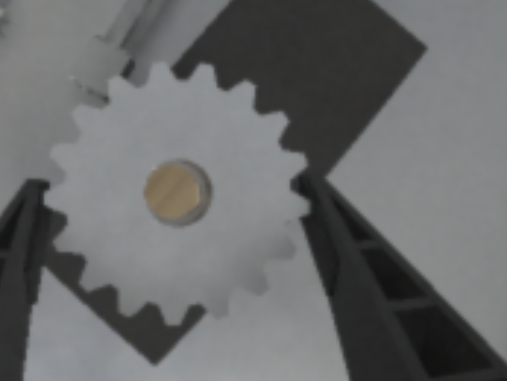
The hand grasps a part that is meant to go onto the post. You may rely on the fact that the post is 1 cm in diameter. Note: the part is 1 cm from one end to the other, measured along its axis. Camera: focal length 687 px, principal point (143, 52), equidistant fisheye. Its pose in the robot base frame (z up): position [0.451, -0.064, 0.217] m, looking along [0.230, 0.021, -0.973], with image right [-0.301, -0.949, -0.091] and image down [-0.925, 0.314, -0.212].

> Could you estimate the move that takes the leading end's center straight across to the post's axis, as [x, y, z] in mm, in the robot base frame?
[0.8, 1.1, 0.0]
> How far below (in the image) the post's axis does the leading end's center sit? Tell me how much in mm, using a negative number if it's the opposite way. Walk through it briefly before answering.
Leading end at (175, 193), post at (171, 191)
Gap along the axis ≈ 12.5 mm
Pushed straight on, it lands at (178, 194)
Its miss has a component of 2.6 px toward the bottom of the picture
Scale that way ≈ 5.31 px/mm
Offset = 2.6 / 5.31 = 0.5 mm
Final answer: 0.5
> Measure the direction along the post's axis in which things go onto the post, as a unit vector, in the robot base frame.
[0.00, 0.00, -1.00]
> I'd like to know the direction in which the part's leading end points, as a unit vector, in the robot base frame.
[0.03, 0.09, -1.00]
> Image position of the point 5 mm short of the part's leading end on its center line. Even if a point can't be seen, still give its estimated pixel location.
(176, 193)
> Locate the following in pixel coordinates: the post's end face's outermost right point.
(198, 191)
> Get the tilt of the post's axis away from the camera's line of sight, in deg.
3
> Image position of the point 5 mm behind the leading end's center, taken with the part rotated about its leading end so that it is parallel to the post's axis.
(173, 193)
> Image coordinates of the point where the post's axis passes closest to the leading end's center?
(167, 191)
